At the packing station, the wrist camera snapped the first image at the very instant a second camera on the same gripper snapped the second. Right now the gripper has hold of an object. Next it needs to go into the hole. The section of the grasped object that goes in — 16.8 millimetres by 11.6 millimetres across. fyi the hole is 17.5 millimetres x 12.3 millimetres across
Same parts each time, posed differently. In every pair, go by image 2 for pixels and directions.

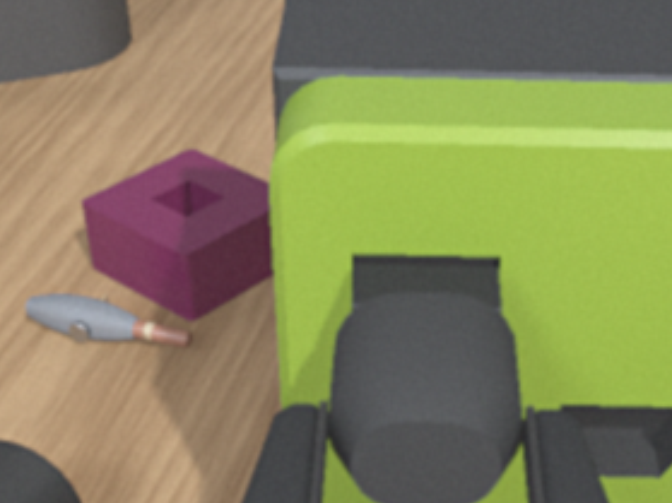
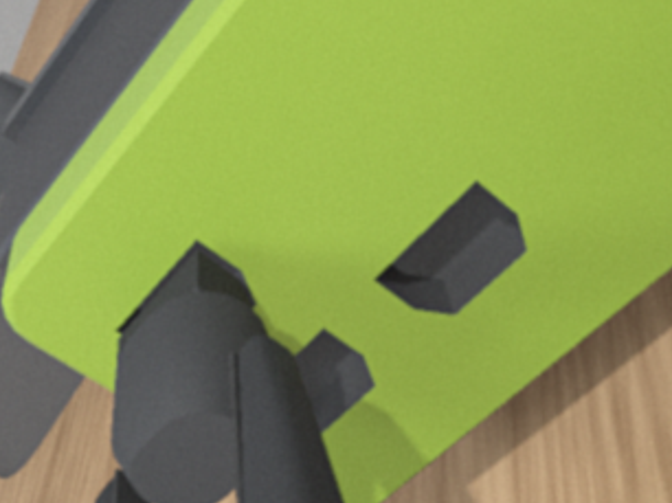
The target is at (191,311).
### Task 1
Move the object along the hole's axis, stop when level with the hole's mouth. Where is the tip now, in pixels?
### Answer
(191,311)

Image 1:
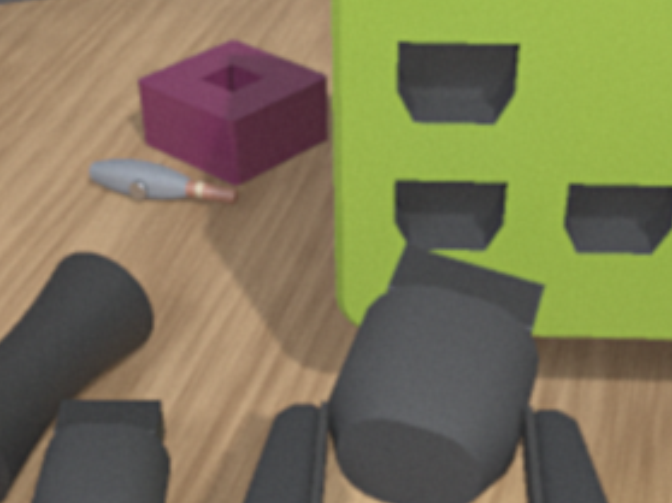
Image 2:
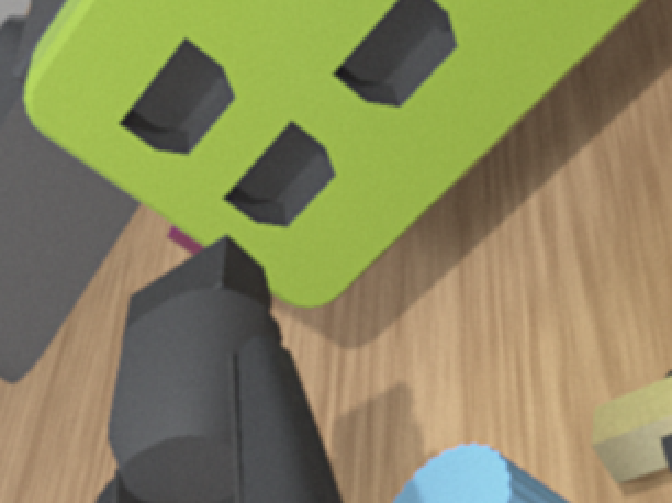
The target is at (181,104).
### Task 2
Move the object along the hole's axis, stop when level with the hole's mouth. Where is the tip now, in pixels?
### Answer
(202,119)

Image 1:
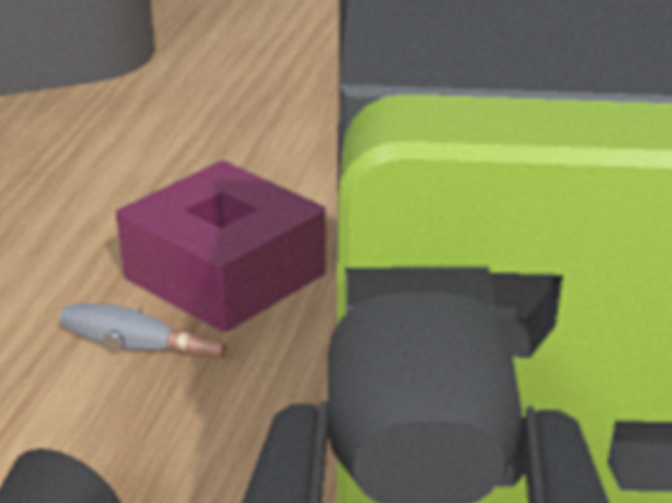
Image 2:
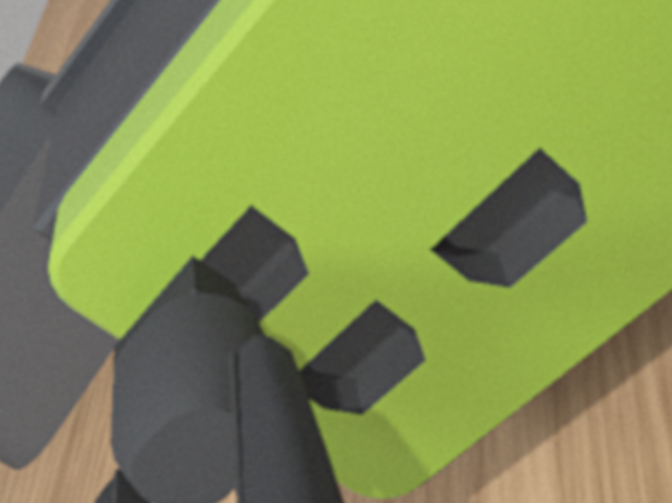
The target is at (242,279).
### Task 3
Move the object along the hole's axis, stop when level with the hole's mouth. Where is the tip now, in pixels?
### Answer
(187,315)

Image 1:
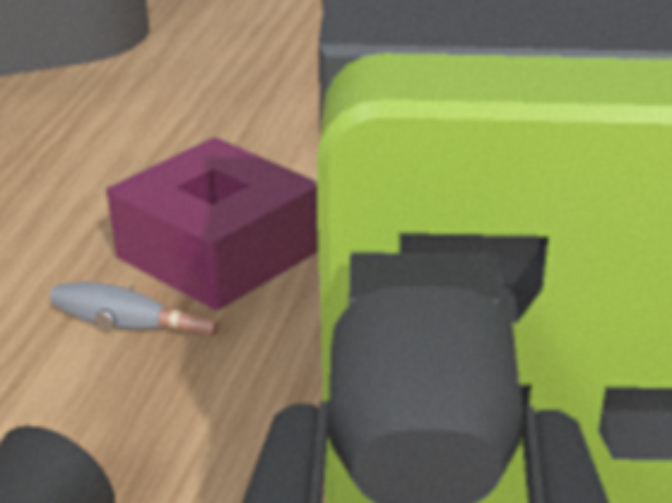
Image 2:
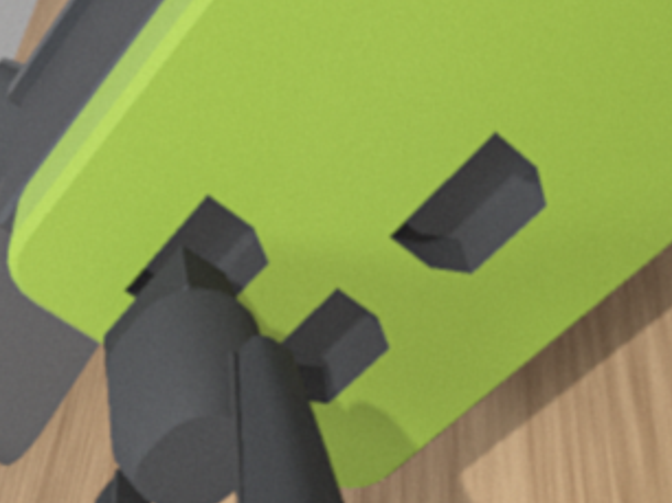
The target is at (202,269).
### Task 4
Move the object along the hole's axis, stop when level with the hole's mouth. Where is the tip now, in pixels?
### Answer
(176,302)

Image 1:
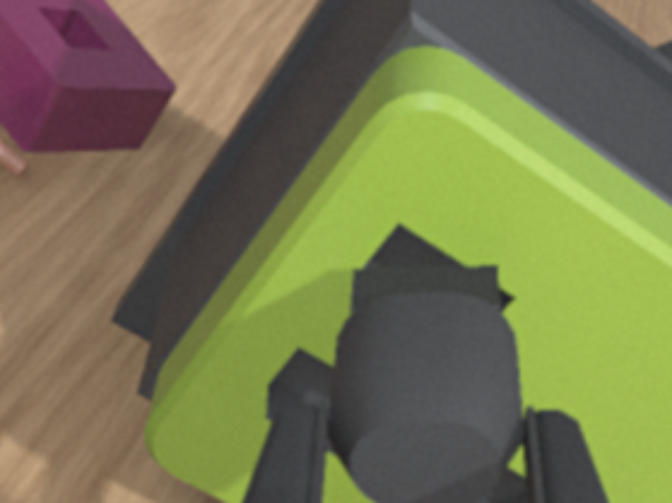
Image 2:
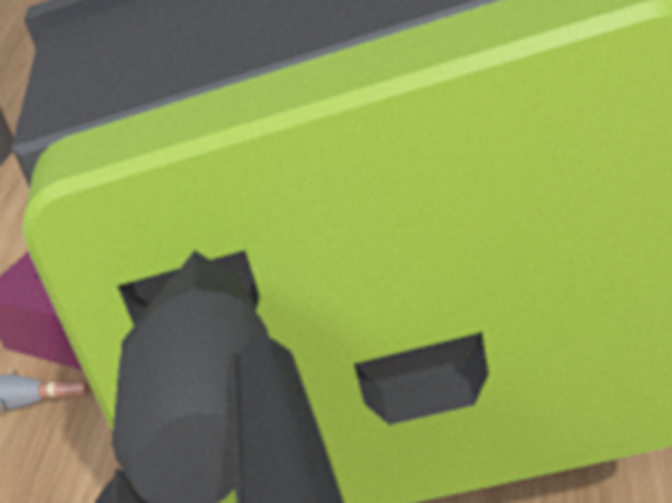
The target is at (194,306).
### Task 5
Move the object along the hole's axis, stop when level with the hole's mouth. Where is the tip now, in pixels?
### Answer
(193,307)

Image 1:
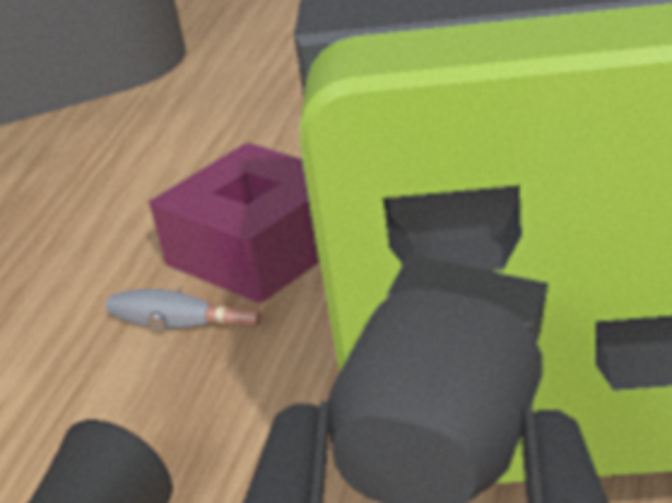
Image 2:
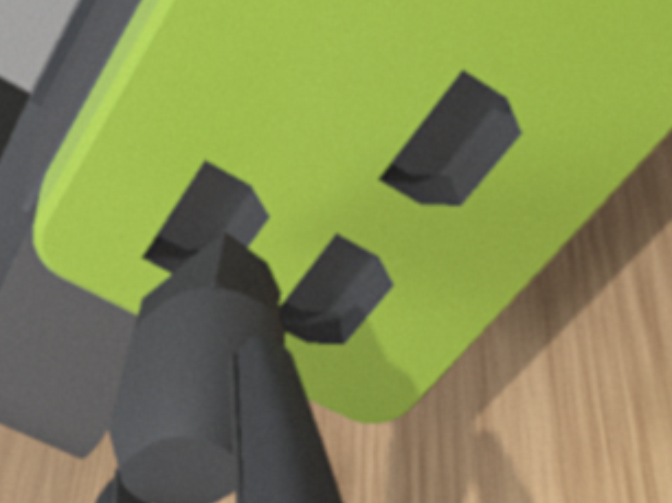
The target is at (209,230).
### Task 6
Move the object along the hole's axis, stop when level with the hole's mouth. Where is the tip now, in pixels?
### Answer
(214,218)
